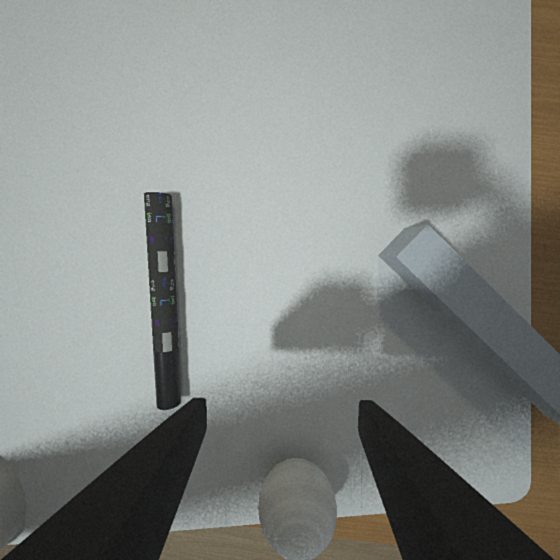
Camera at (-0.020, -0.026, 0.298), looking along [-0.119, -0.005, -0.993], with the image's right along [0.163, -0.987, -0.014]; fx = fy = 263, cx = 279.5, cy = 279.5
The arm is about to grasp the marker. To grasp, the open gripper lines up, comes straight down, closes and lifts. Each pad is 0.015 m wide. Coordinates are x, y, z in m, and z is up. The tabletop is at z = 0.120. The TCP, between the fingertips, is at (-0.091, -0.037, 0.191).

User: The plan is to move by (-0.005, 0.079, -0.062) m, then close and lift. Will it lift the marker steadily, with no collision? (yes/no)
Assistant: yes

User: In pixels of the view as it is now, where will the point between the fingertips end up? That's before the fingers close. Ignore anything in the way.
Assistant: (166, 344)

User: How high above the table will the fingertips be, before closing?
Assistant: 0.008 m

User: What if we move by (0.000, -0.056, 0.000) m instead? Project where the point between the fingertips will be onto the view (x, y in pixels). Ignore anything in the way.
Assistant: (409, 434)

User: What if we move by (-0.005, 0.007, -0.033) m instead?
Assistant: (269, 382)

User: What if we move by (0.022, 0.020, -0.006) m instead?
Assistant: (245, 353)

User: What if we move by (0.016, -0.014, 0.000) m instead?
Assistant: (319, 384)
